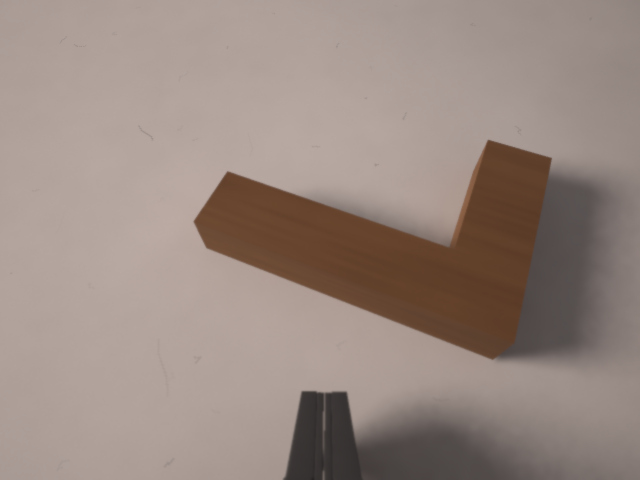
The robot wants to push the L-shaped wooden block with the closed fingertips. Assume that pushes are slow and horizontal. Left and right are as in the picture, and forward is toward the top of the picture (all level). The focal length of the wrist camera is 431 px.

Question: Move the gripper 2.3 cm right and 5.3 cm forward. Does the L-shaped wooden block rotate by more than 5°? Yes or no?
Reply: No
